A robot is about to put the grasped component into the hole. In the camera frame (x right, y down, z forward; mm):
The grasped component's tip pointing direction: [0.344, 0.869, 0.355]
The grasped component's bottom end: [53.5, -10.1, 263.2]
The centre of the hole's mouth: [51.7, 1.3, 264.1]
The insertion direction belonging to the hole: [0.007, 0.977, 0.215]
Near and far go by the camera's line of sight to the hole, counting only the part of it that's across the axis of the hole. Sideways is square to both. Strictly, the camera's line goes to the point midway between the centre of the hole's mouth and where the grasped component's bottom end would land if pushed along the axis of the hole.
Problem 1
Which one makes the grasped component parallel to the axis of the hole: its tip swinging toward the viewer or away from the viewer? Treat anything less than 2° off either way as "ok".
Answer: toward
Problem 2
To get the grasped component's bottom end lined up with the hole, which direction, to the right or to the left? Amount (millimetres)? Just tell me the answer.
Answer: left, 2 mm
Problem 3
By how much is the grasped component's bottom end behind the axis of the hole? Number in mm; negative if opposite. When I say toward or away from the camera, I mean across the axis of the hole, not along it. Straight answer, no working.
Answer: 2
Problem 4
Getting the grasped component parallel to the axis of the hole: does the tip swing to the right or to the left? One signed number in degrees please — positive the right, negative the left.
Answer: -17
